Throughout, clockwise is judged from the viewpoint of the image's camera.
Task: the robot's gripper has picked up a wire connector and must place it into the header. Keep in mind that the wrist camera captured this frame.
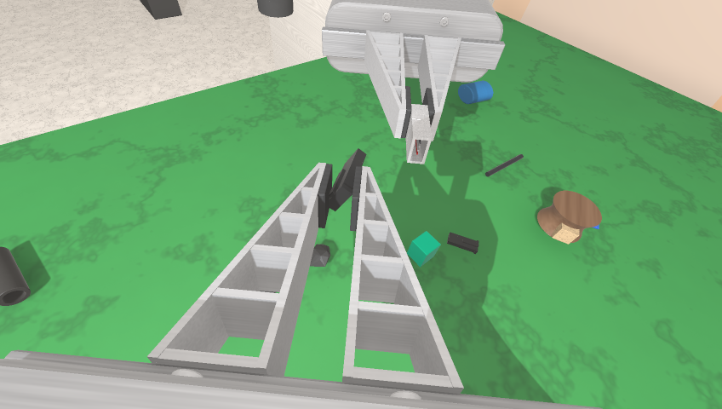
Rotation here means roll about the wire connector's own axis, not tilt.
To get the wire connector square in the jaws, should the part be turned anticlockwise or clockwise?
anticlockwise
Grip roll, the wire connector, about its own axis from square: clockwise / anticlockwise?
clockwise
